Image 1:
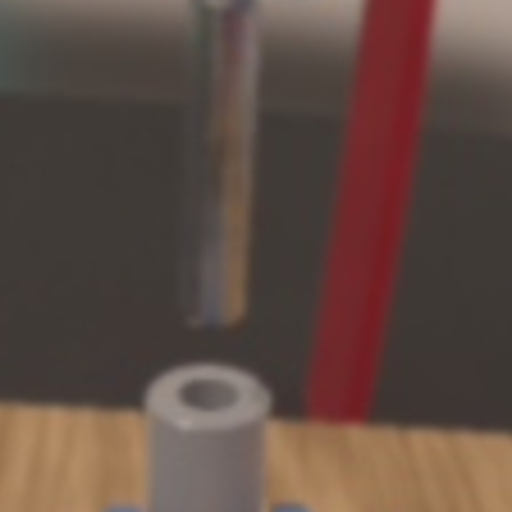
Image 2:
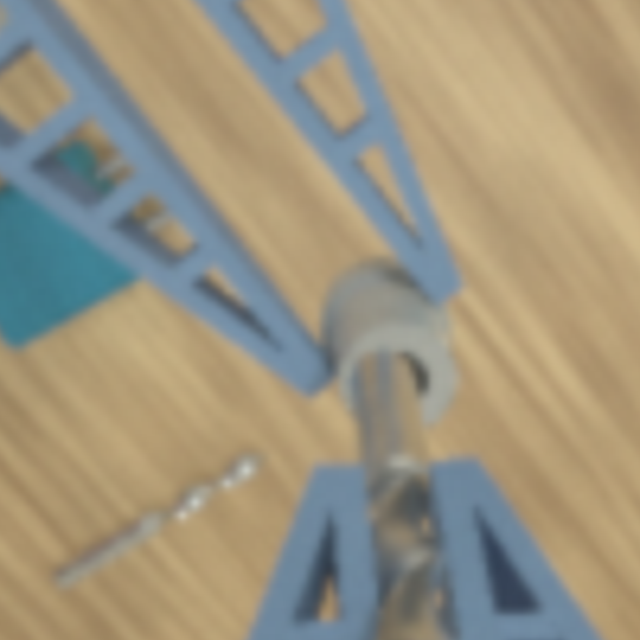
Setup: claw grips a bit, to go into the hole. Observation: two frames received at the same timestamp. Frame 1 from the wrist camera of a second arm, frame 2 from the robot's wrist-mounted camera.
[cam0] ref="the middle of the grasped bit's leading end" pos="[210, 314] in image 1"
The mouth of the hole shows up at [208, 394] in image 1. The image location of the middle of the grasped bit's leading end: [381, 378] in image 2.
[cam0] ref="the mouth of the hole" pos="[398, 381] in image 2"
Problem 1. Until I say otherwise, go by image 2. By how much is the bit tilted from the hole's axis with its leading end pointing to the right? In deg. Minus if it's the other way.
+1
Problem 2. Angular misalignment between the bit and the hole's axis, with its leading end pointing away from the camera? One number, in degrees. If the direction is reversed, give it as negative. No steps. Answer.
-1
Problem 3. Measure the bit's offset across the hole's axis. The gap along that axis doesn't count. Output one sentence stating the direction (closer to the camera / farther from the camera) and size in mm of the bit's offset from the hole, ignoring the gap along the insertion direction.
The bit is 4.8 mm closer to the camera.
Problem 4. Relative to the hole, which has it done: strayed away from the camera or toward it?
toward
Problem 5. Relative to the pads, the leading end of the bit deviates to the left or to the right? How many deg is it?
2° right
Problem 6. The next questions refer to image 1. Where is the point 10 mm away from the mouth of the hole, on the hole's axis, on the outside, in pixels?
[210, 315]
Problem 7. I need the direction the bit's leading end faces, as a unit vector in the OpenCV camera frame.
[-0.01, 0.85, 0.53]
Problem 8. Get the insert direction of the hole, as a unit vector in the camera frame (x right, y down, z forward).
[0.01, 0.85, 0.53]
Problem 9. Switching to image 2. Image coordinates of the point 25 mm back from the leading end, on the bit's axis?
[394, 461]
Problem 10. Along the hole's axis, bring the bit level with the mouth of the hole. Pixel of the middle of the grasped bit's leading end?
[374, 345]
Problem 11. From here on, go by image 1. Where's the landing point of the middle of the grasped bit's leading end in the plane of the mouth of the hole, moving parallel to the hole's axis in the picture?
[207, 418]
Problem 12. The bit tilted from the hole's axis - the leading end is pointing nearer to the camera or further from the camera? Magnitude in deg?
0°
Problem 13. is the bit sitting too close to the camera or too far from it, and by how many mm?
too close to the camera, 5.1 mm
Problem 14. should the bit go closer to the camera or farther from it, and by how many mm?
farther from the camera, 5.1 mm
